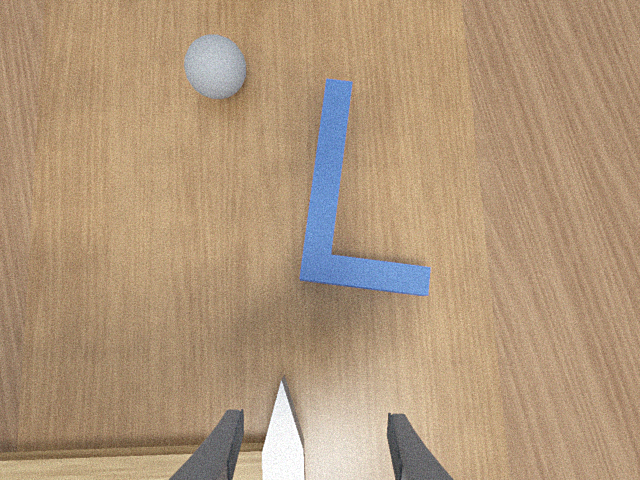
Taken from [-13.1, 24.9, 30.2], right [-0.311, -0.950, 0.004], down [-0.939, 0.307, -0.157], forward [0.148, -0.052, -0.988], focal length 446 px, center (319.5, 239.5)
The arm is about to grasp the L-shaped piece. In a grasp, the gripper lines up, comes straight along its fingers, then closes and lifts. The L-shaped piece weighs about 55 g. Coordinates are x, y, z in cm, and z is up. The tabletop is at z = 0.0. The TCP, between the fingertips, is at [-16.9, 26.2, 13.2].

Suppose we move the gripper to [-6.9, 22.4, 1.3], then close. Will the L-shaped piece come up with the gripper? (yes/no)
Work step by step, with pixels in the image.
Open fingertips: [284, 207] and [363, 209]
Their height above the table: 1.3 cm
Way in: clear.
The fingers overlap it by 0.6 cm from their tips.
Width at the pads: 1.8 cm
Once gripped, the pads press on it about 5° from head-on.
Weight: about 55 g
Center of mass: [342, 209]
The pads can hold that.
Answer: yes
